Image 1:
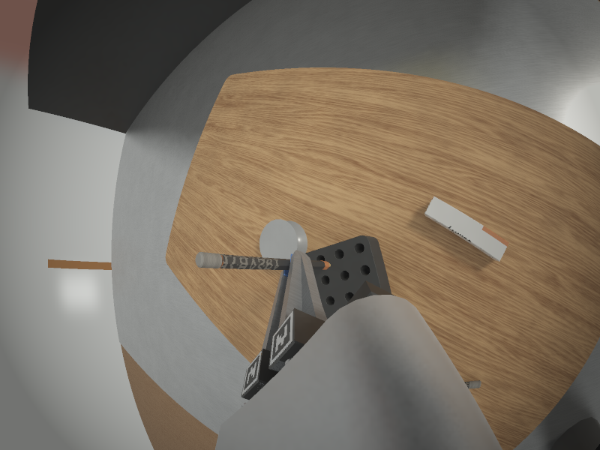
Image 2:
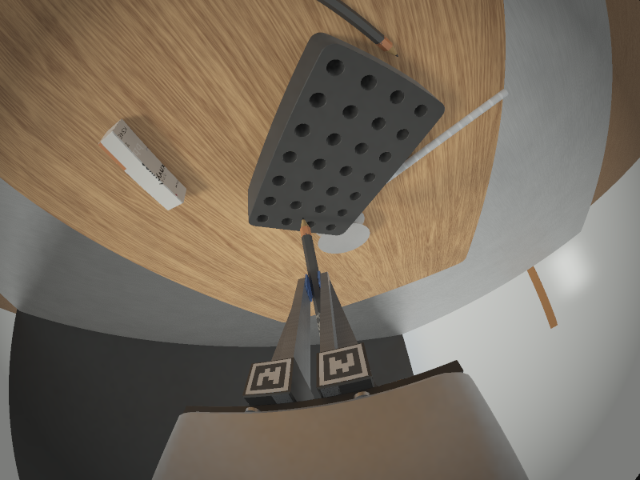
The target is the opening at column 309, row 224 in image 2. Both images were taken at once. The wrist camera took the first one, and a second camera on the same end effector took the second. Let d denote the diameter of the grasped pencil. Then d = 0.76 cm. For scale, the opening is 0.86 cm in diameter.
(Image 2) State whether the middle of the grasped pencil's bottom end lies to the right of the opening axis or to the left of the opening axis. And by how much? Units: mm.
Left, 4 mm

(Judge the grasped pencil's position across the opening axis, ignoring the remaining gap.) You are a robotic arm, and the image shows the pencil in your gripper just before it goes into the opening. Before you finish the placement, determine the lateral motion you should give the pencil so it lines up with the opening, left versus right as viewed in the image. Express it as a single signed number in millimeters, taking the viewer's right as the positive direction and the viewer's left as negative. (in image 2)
+4 mm

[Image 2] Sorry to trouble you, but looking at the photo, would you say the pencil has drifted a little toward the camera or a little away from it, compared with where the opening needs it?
toward

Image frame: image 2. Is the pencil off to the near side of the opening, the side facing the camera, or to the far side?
near

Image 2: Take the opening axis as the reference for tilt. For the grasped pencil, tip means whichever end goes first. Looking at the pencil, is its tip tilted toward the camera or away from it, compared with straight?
toward

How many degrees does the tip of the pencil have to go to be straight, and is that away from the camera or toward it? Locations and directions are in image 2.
5.2°, away from the camera
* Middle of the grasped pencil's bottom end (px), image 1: (331, 265)
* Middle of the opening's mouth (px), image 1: (320, 259)
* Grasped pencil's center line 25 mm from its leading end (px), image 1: (315, 265)
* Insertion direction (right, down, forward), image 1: [0.56, 0.10, 0.82]
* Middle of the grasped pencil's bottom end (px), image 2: (302, 217)
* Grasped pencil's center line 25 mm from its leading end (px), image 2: (308, 247)
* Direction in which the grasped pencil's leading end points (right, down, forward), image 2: [-0.18, -0.87, 0.46]
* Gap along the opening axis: 0 mm
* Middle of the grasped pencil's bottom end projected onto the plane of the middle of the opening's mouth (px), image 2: (302, 217)
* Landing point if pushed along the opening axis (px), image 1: (331, 265)

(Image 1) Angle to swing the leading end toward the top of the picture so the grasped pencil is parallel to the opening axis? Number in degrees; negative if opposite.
+4.2

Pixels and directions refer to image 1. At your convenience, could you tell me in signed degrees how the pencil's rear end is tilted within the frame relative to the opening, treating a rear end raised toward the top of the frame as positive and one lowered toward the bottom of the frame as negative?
+4.2°
